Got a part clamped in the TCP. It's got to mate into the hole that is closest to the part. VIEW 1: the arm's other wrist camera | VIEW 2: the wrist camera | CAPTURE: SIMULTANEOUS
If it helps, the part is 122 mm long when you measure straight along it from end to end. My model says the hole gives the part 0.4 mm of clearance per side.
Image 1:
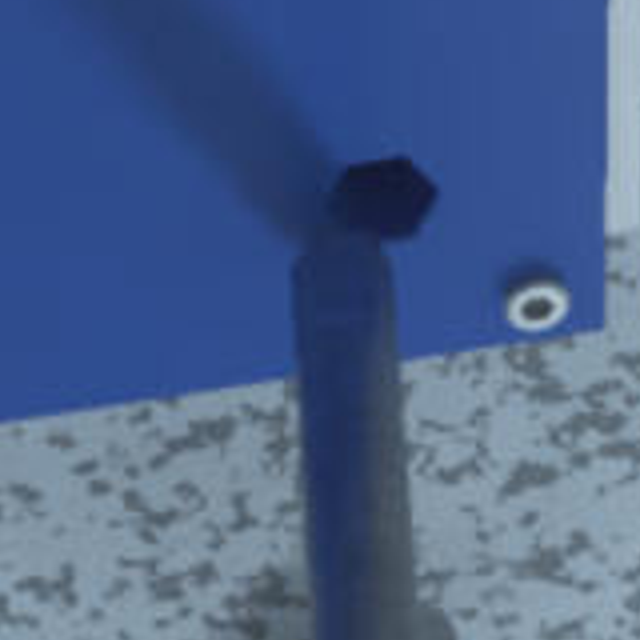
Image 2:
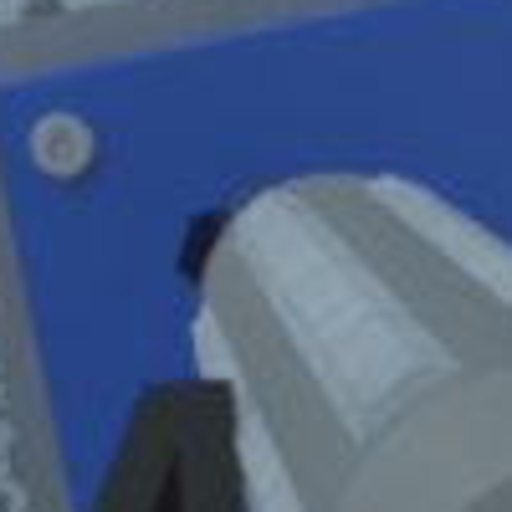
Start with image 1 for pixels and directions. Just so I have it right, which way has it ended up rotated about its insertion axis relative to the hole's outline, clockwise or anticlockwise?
Clockwise

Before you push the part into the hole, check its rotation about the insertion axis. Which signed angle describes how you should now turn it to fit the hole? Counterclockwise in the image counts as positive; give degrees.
+12°

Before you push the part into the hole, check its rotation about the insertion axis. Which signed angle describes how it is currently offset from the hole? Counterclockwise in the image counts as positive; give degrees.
-12°

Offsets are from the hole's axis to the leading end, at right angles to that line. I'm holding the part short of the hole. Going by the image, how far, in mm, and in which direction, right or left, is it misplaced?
3.3 mm, left

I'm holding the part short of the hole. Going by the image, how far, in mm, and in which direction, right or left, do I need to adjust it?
3.3 mm, right

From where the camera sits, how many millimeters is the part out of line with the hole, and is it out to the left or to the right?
3.3 mm, to the left

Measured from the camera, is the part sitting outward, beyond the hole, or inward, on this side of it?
Outward
